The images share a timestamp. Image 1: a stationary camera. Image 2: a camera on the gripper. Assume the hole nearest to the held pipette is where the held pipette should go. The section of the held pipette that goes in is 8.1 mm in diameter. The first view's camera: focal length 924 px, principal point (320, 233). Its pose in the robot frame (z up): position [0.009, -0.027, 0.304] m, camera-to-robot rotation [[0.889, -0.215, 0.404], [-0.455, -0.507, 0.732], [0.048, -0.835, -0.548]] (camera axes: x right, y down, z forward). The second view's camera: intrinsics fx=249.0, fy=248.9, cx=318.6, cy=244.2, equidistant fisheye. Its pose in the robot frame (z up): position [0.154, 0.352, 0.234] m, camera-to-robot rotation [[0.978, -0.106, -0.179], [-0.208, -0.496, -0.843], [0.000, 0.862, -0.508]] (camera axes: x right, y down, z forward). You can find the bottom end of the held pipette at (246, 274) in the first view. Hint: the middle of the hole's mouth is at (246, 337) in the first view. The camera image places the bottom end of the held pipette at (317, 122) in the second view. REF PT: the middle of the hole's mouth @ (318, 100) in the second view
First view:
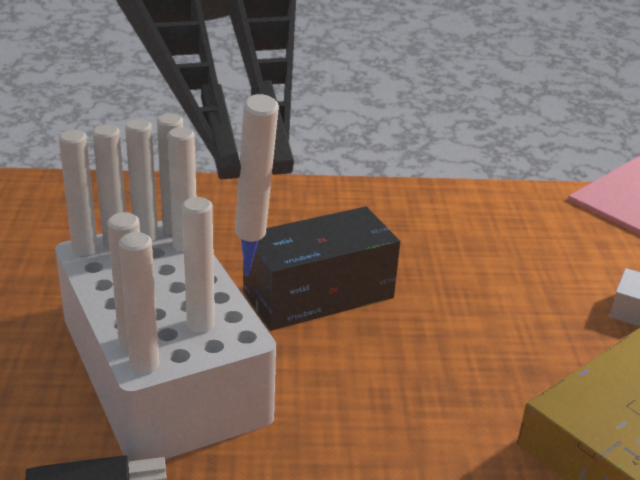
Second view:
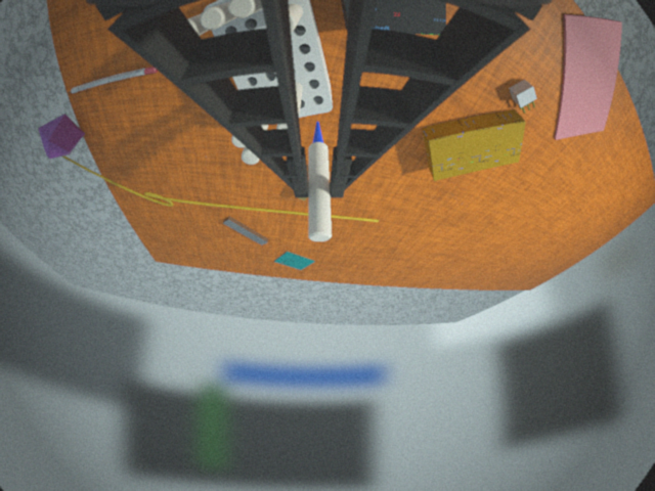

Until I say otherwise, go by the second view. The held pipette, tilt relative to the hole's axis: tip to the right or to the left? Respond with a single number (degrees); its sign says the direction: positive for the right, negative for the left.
-1
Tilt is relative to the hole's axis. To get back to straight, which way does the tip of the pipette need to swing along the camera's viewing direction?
Away from the camera
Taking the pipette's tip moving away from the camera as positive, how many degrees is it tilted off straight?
-11°
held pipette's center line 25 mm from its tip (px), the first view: (250, 231)
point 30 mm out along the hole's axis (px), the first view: (246, 281)
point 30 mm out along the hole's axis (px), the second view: (318, 118)
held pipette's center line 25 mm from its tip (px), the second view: (318, 147)
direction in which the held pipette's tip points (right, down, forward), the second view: [-0.02, -0.94, 0.33]
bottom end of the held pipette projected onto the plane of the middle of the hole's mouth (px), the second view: (317, 101)
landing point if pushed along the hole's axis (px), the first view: (246, 338)
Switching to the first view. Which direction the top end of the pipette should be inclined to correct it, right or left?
It should be inclined to the left.
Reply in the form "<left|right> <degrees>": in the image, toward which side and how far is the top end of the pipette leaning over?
right 3
